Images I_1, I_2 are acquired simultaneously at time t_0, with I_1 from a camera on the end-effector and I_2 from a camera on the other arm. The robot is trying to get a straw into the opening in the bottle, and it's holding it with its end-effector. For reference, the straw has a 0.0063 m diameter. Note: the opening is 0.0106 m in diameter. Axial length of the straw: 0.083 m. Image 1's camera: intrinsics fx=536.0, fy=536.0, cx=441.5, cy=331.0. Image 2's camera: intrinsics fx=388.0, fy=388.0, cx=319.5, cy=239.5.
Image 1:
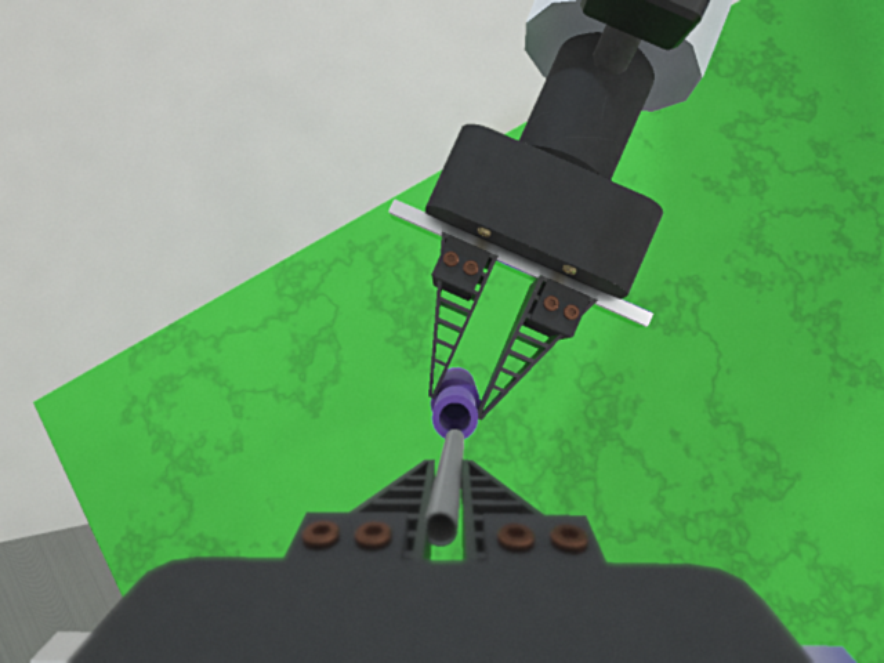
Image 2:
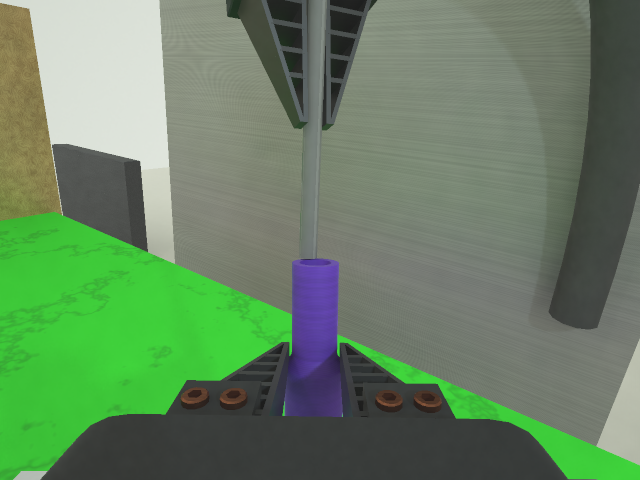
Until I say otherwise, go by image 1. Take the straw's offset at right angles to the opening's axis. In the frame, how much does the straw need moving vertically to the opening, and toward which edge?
7 mm, toward the top edge
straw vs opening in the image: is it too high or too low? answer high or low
low
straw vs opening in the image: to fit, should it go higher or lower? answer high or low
high
